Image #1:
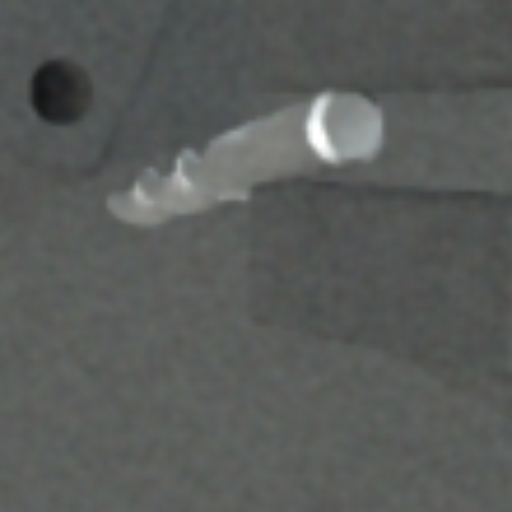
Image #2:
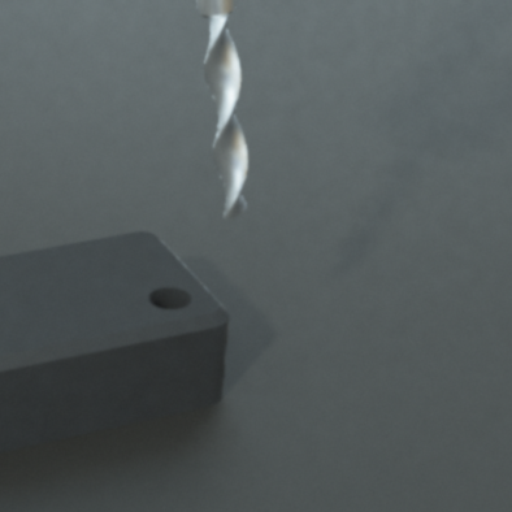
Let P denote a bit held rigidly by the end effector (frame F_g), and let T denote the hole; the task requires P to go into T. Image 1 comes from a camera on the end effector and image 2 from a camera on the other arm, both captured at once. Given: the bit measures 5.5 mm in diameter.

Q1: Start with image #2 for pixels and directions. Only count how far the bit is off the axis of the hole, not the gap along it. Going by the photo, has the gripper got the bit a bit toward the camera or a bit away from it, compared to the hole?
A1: A bit toward the camera, 6.7 mm.
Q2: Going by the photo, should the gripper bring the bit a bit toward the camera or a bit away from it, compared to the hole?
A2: A bit away from the camera, 6.7 mm.
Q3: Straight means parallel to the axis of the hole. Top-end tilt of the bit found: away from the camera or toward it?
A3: The top end is tilted 2° toward the camera.
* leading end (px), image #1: (132, 202)
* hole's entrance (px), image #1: (61, 92)
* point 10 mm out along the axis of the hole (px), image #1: (92, 87)
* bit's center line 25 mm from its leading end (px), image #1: (204, 177)
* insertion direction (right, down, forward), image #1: [-0.24, 0.01, 0.97]
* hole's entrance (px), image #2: (170, 298)
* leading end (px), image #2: (235, 211)
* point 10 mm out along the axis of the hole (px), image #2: (172, 247)
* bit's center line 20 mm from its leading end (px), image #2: (224, 95)
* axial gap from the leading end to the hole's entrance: 20.7 mm
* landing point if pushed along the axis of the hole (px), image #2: (226, 321)
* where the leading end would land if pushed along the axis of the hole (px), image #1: (65, 200)
